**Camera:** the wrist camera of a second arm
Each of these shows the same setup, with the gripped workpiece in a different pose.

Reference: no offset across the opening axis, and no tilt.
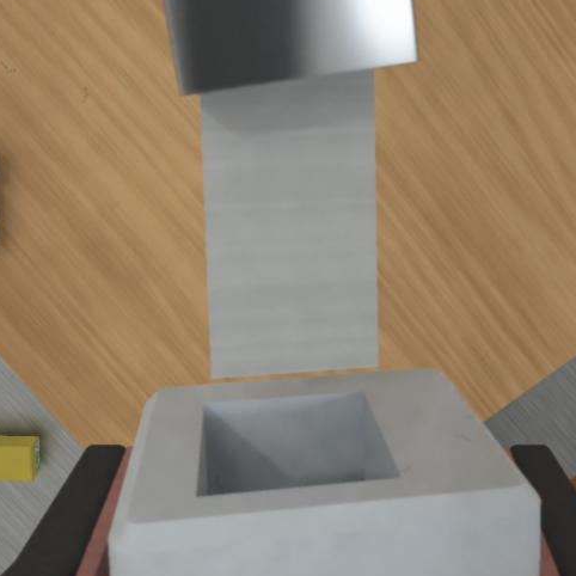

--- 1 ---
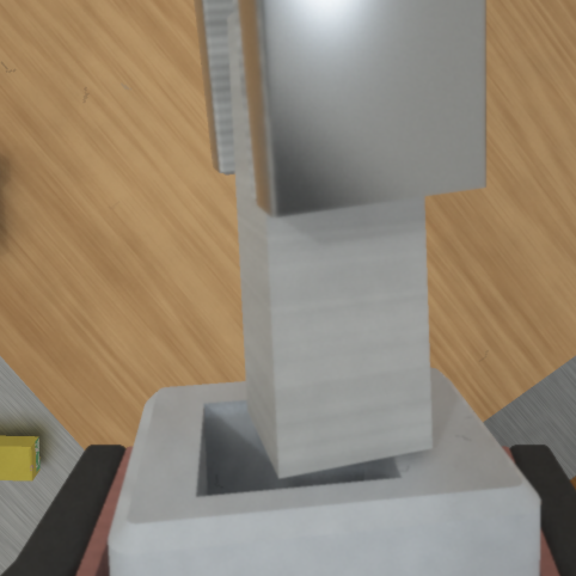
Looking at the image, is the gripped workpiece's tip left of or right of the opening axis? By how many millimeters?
4.9 mm right
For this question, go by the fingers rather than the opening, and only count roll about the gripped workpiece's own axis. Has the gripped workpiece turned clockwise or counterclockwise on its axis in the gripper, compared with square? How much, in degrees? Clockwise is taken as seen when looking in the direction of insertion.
0.1° counterclockwise
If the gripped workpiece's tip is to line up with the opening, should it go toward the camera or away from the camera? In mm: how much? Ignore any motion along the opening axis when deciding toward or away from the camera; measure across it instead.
0.6 mm toward
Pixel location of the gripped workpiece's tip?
(333, 428)

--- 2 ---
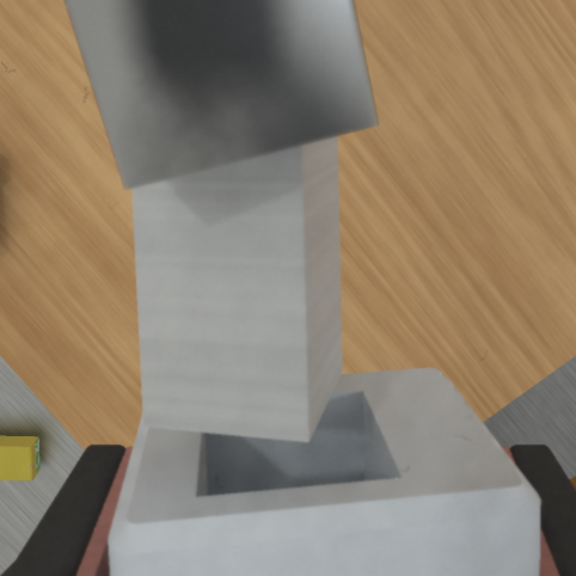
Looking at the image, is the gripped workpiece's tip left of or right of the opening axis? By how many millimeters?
4.4 mm left
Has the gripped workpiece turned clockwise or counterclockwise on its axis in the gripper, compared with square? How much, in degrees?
20.2° clockwise
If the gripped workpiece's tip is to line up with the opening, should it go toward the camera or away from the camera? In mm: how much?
3.2 mm away
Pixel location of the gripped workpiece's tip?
(251, 396)

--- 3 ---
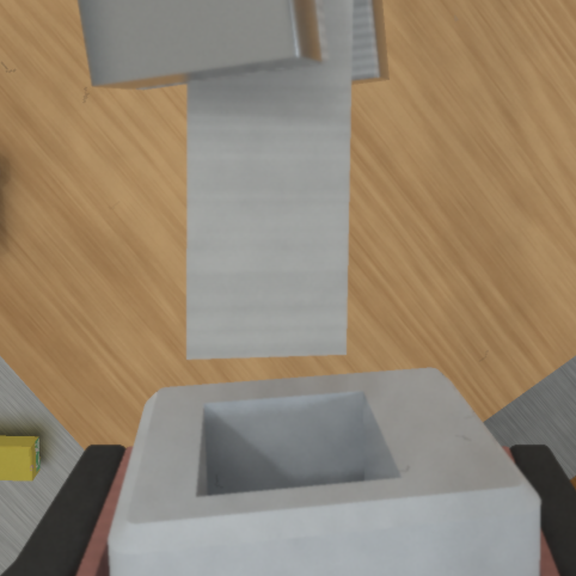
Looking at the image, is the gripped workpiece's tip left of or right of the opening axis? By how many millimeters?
2.9 mm left
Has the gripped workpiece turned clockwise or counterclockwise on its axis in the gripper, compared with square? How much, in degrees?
24.4° counterclockwise
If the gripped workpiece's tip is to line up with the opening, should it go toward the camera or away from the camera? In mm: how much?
3.9 mm toward
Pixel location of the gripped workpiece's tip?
(263, 331)

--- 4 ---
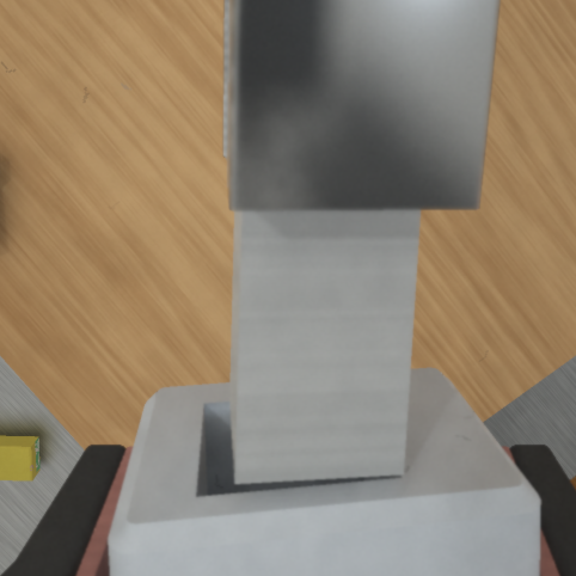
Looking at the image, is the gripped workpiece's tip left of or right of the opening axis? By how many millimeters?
2.0 mm right
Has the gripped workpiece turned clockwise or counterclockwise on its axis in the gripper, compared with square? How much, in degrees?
0.2° counterclockwise
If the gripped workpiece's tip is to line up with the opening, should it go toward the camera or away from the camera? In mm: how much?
2.5 mm away
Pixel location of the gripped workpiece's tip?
(308, 433)

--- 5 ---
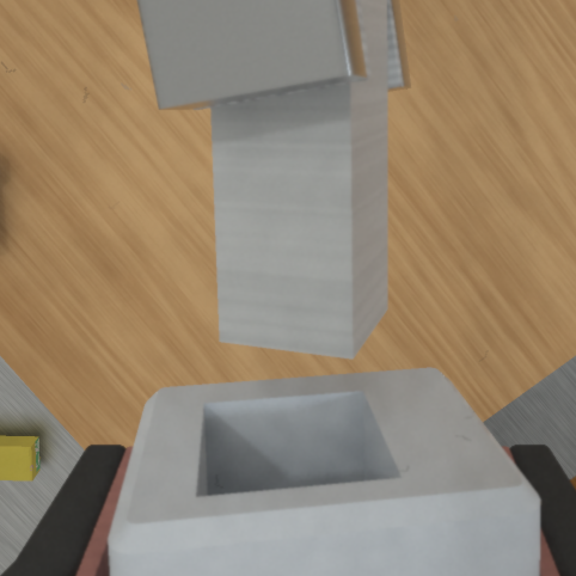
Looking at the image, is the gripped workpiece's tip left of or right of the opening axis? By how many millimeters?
2.5 mm right
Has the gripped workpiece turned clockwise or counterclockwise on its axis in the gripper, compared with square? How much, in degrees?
2.8° clockwise
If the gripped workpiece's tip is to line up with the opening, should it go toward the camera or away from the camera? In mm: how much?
11.1 mm toward
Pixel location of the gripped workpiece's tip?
(308, 324)

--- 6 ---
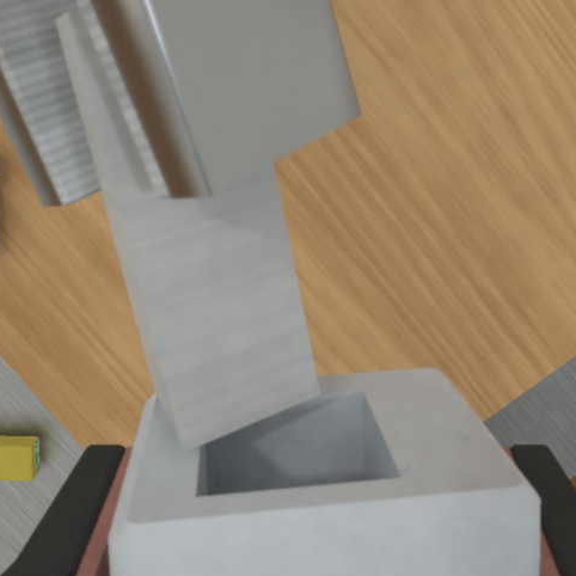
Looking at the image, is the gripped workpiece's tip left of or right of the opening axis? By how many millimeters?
7.0 mm left
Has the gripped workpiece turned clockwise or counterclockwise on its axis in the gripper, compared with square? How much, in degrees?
19.9° clockwise
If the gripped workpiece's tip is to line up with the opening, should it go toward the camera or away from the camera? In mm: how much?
8.5 mm toward
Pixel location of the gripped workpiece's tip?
(232, 389)

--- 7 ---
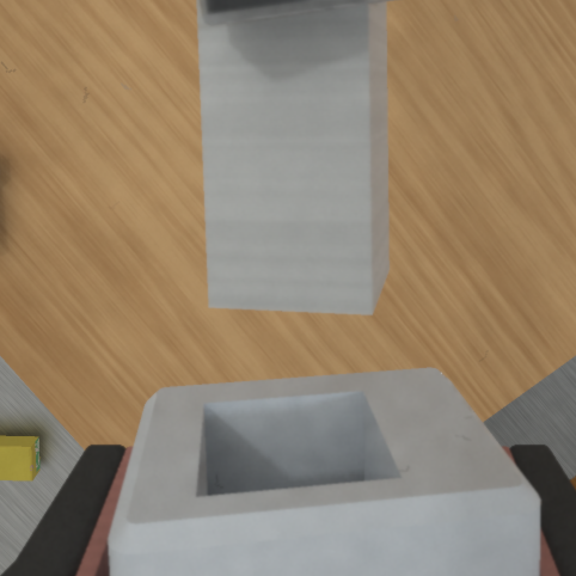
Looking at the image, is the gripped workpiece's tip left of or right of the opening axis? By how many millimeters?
2.2 mm right
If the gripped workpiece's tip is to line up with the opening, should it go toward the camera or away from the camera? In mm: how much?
0.2 mm toward
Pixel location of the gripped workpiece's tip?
(306, 287)
